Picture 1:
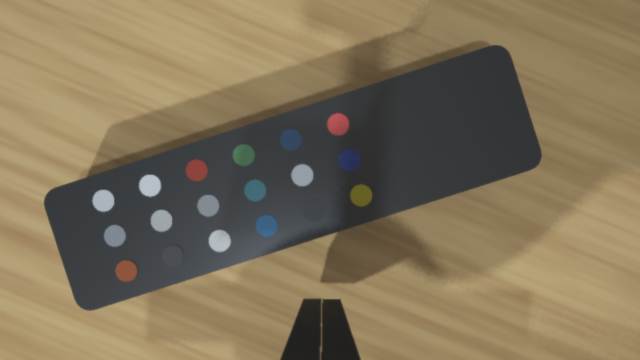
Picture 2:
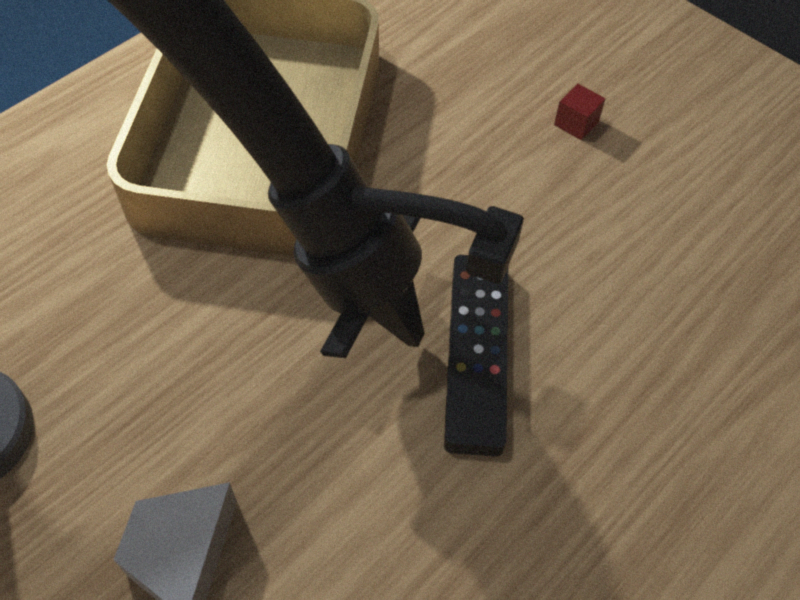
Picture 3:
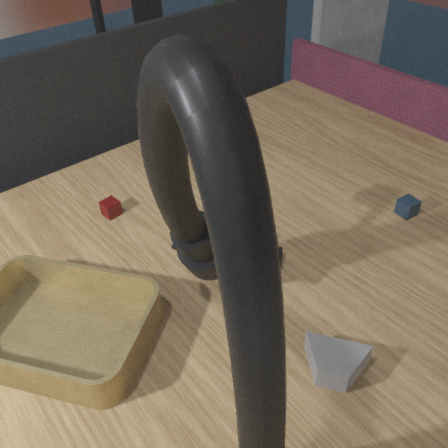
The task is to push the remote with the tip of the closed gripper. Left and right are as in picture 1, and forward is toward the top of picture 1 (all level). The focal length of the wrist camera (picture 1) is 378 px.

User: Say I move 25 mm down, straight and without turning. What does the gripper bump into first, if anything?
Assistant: The table

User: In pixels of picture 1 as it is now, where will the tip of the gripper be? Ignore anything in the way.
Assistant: (322, 284)

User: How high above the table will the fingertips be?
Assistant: -17 mm

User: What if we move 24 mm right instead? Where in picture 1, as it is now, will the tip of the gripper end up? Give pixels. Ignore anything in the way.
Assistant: (391, 305)

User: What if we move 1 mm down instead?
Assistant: (321, 304)
